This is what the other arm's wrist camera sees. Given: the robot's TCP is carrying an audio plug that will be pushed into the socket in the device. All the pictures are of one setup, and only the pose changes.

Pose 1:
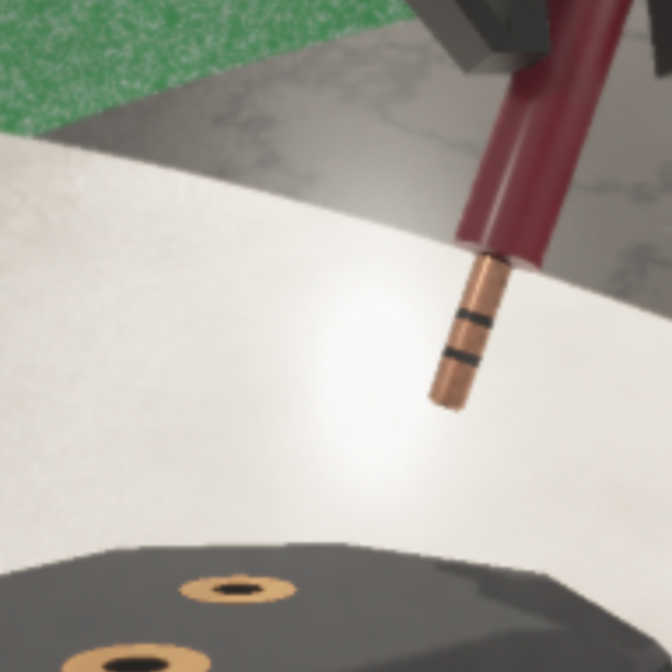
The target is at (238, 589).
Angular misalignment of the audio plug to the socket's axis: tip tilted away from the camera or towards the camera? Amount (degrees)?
Towards, 2°
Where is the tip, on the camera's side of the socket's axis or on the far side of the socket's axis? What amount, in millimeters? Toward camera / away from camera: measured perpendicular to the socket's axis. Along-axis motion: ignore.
Far side, 17.4 mm
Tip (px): (443, 408)
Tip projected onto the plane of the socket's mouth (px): (438, 548)

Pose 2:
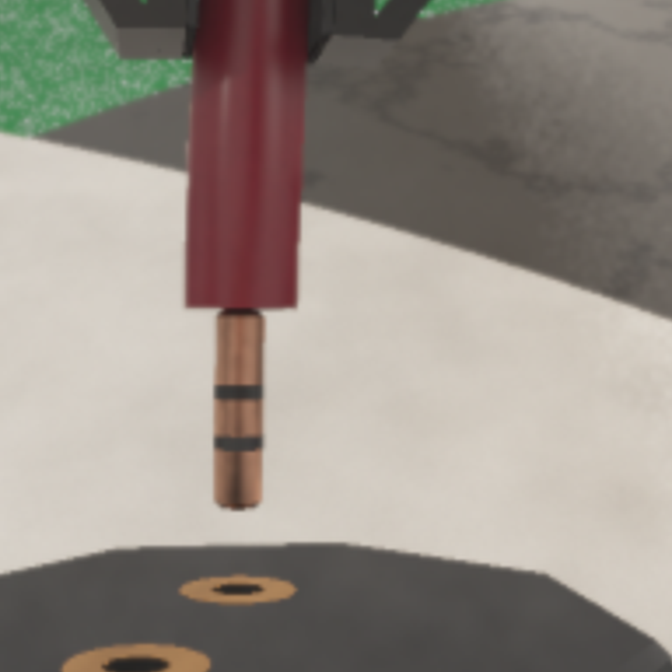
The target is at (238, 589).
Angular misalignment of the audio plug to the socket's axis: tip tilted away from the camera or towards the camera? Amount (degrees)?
0°
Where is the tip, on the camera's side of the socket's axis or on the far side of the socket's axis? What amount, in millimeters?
0.0 mm
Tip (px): (238, 507)
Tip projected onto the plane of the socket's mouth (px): (238, 589)

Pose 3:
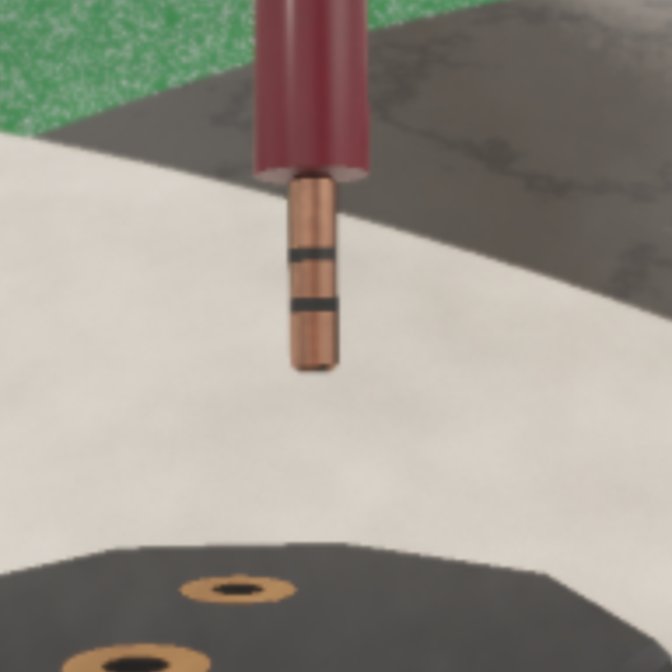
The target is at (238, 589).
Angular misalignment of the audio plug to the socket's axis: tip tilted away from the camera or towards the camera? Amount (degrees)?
Towards, 1°
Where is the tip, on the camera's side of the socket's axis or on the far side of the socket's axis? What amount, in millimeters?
Far side, 0.4 mm
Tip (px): (314, 372)
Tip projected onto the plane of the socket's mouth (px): (310, 588)

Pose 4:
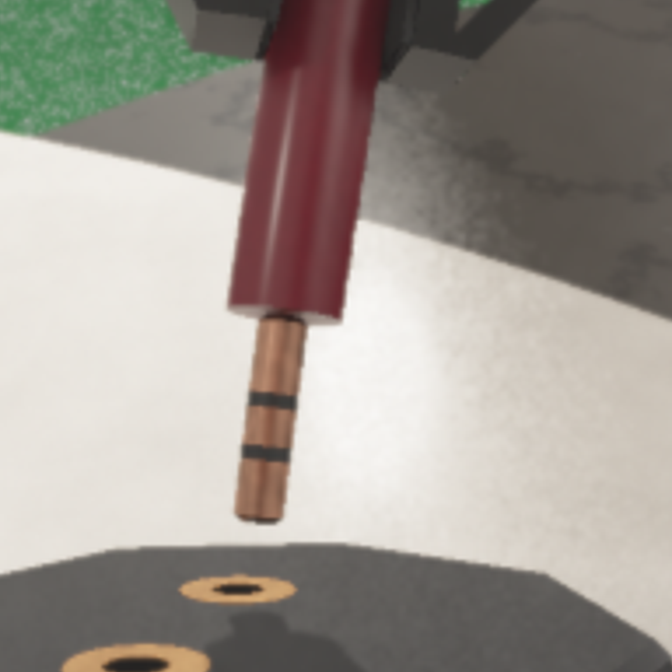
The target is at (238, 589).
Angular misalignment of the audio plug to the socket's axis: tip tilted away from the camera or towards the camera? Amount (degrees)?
Towards, 6°
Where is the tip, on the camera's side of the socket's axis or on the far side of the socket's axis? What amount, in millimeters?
Camera's side, 4.2 mm
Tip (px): (257, 523)
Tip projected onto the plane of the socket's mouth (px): (257, 603)

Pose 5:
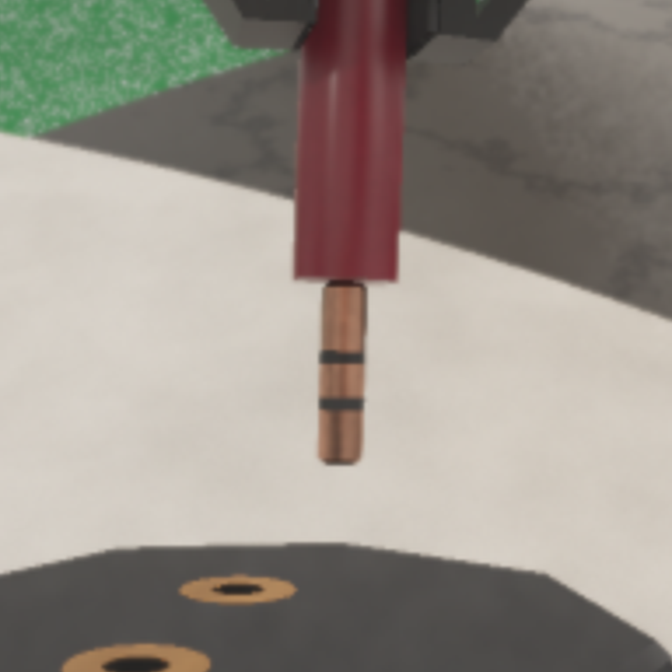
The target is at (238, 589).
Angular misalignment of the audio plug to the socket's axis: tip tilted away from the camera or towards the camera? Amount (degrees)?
0°
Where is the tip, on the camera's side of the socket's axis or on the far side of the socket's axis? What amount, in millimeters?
Far side, 6.4 mm
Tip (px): (339, 464)
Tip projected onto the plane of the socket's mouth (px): (337, 571)

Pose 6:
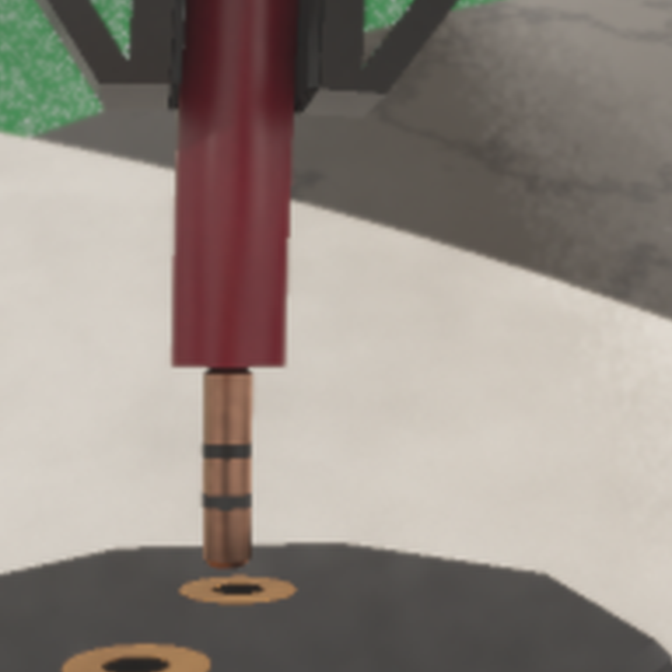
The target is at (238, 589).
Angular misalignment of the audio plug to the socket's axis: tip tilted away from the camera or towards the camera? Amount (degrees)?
0°
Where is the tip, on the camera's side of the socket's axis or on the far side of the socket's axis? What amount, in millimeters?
Camera's side, 0.8 mm
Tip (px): (227, 565)
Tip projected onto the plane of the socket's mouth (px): (227, 592)

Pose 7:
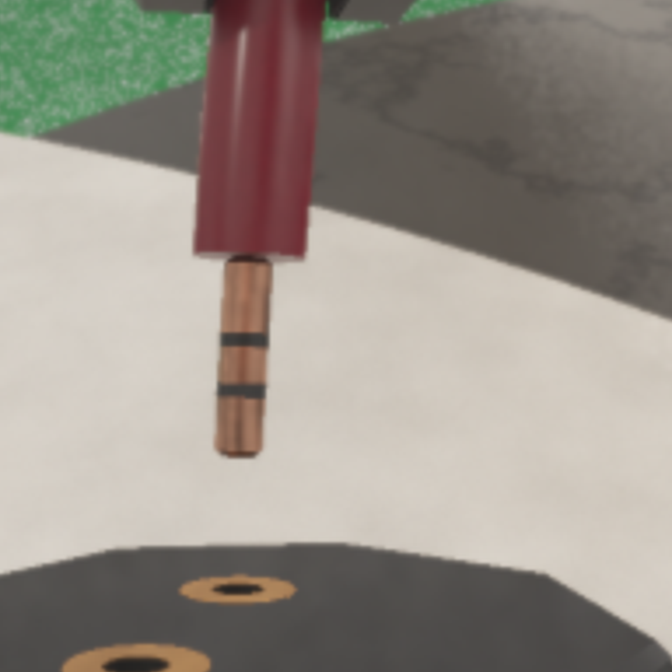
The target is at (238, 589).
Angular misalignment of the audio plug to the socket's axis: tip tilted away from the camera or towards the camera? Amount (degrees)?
Towards, 1°
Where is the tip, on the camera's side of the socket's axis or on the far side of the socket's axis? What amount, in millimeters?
0.0 mm
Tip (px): (238, 456)
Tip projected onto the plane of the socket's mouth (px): (238, 589)
